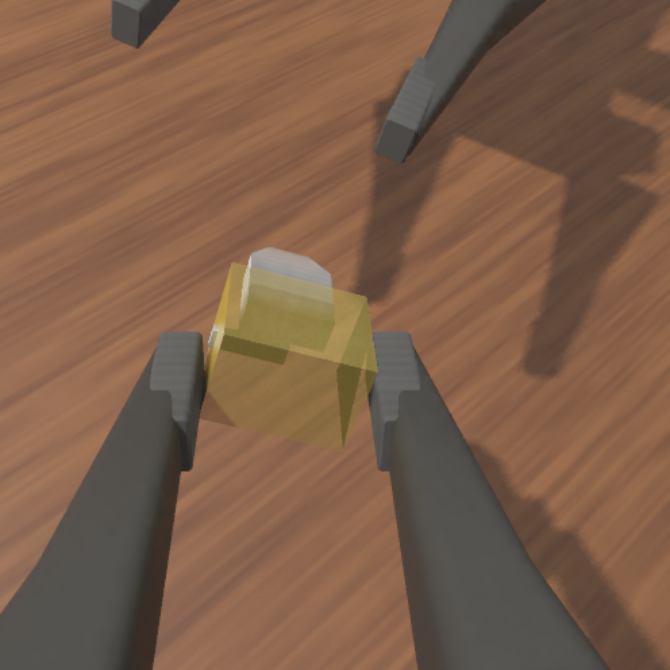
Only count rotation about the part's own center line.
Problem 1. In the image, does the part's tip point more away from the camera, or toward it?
away
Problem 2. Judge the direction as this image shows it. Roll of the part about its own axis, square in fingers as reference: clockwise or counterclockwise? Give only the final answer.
clockwise
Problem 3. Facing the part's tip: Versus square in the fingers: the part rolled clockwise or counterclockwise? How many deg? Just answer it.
17° counterclockwise
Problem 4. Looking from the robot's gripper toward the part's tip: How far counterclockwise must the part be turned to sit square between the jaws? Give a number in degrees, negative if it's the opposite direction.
17
